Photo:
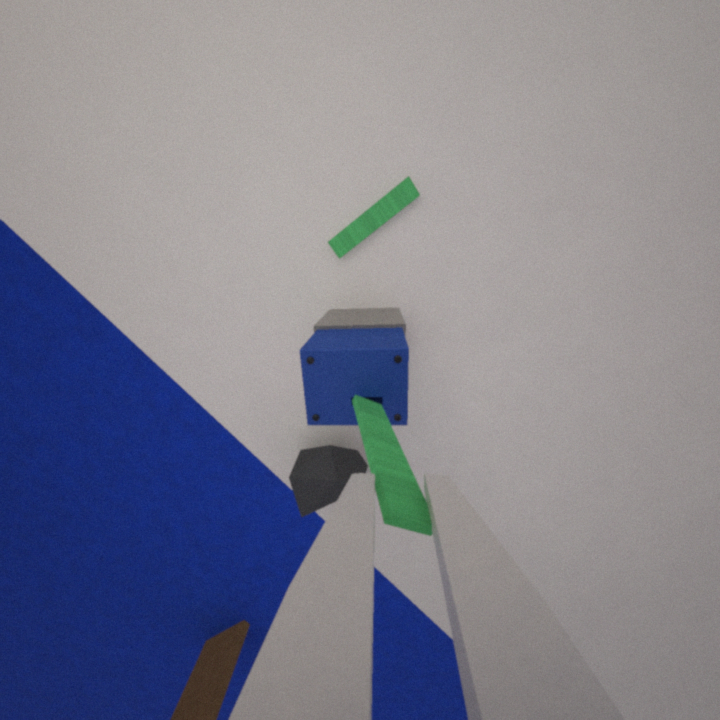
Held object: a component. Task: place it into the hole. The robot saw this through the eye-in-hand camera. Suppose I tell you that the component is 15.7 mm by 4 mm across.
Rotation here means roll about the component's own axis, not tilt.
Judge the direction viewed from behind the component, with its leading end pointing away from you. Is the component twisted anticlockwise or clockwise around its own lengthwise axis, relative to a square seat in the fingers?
Clockwise

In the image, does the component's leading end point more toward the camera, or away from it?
Away
